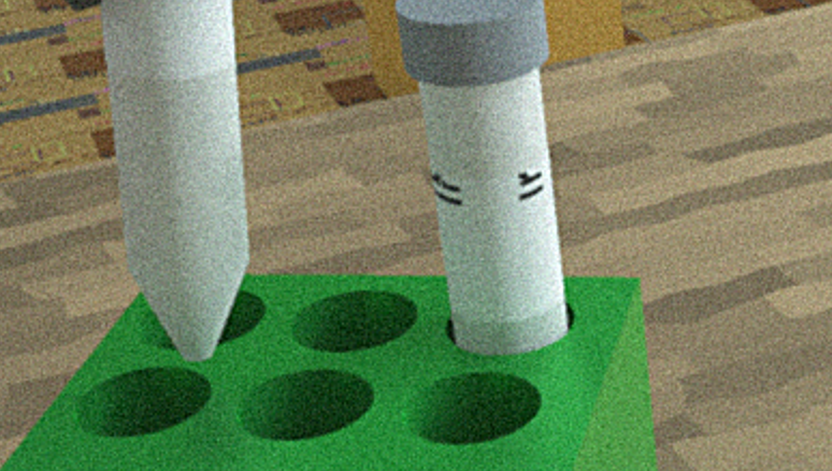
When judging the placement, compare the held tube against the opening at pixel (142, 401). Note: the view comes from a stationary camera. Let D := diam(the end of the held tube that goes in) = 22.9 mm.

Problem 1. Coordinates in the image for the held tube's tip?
[197, 354]
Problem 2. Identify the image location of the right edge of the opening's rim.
[211, 386]
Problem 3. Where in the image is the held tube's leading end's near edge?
[198, 361]
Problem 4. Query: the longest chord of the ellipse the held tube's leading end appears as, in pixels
30 px
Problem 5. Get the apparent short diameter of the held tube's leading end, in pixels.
14 px
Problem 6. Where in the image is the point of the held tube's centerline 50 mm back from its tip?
[176, 120]
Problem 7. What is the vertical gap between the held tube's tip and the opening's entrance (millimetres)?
3.9 mm
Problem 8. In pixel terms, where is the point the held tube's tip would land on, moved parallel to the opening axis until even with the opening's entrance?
[200, 371]
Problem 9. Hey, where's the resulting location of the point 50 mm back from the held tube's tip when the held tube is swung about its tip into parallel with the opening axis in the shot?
[146, 122]
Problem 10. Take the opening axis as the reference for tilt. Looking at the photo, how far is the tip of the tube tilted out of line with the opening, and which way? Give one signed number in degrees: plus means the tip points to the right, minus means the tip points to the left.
-6°
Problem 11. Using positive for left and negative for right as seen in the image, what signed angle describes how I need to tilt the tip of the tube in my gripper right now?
-6°
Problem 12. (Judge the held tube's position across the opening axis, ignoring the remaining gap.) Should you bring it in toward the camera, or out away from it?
In toward the camera
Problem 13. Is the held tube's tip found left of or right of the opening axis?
right
